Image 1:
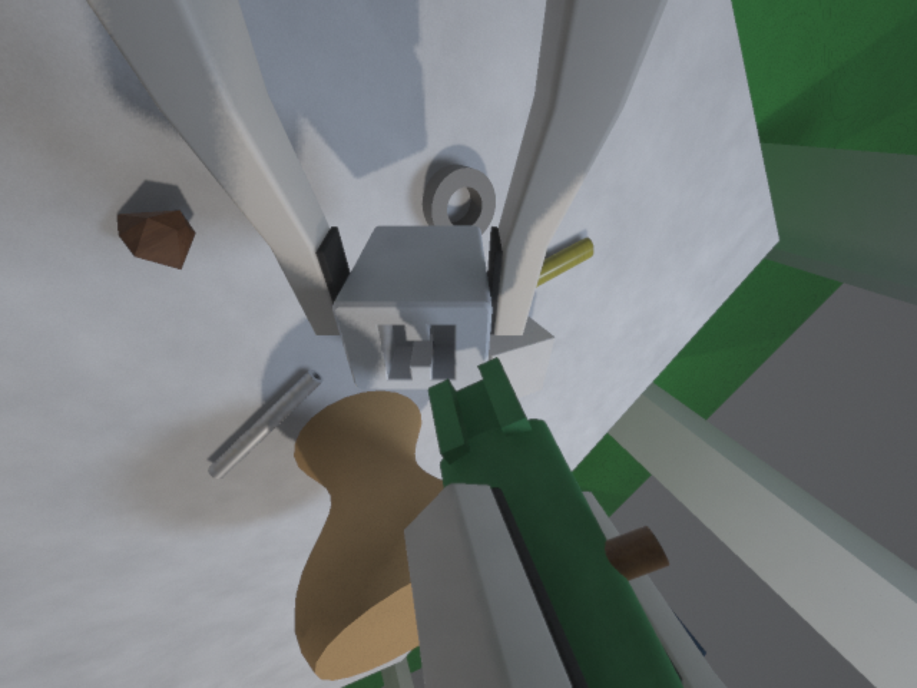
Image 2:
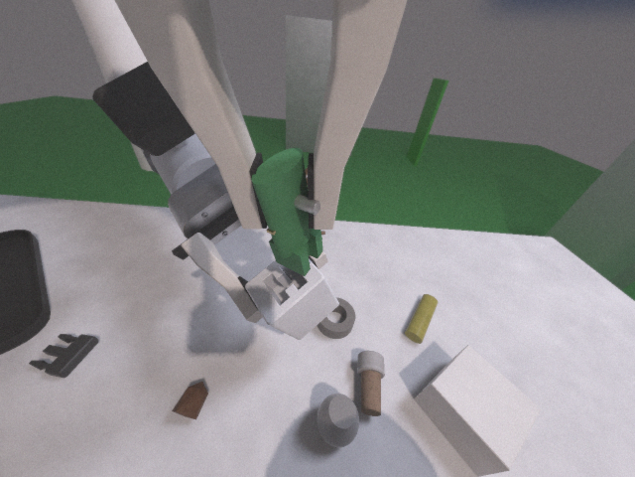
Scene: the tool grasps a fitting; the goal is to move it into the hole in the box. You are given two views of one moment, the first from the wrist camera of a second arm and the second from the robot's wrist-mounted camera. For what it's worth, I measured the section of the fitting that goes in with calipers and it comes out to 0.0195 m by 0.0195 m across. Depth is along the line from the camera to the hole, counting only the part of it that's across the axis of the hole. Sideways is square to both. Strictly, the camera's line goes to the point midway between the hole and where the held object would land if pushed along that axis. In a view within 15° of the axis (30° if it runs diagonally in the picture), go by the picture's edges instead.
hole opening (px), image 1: [418, 354]
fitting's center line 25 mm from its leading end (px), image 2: [293, 227]
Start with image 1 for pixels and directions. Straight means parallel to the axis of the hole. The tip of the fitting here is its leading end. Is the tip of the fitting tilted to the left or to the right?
The tip is tilted to the left.
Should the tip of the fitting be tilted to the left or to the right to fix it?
The tip should be tilted to the right.
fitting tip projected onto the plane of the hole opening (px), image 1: [473, 360]
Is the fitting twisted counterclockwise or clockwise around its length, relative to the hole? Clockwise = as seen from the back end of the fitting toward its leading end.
counterclockwise
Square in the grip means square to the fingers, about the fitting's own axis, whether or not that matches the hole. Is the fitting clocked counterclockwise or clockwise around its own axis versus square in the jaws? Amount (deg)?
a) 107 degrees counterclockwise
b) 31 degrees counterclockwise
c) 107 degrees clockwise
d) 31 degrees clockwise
d
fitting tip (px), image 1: [474, 393]
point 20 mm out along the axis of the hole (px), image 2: [270, 267]
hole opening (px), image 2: [284, 281]
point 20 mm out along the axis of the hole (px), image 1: [411, 408]
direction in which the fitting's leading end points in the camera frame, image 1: [-0.21, -0.62, 0.76]
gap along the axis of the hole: 13 mm
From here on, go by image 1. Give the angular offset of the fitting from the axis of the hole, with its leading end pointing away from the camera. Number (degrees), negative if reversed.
1
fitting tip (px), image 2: [300, 257]
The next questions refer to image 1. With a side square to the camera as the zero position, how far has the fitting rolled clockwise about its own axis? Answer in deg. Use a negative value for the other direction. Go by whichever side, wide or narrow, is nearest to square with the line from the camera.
-7
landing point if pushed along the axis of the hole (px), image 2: [306, 267]
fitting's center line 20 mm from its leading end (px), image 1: [497, 459]
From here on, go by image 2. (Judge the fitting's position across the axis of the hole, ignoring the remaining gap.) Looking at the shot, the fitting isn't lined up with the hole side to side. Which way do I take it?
Left
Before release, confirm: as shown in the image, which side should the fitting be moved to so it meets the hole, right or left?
Left
